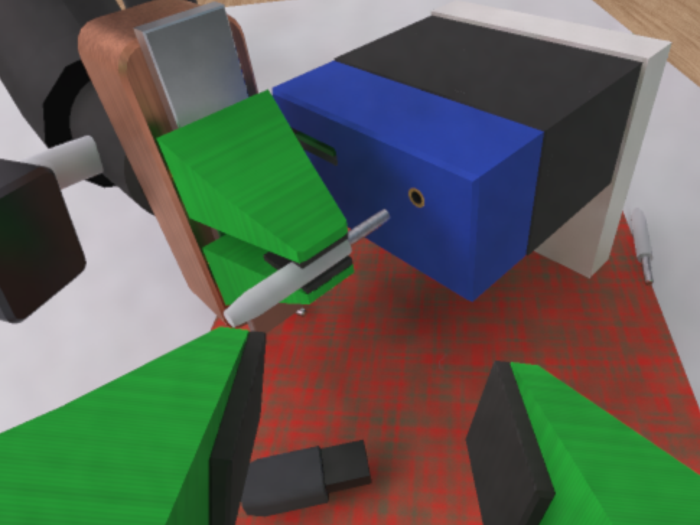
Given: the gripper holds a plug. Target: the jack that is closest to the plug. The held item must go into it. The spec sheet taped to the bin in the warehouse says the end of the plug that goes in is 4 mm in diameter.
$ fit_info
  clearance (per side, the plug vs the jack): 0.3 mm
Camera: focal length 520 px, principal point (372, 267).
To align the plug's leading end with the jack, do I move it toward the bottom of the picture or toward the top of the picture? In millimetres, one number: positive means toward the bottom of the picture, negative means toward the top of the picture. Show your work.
Tip at (387, 213), jack at (416, 197)
Gap along the axis ≈ 13.6 mm
Pushed straight in, it lands at (417, 193)
Its miss has a component of 2.8 px toward the top of the picture
Scale that way ≈ 3.15 px/mm
Offset = 2.8 / 3.15 = 0.9 mm
So: 0.9
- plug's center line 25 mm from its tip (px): (324, 255)
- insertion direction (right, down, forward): [0.72, -0.52, 0.46]
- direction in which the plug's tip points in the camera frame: [0.72, -0.52, 0.46]
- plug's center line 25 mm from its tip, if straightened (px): (324, 255)
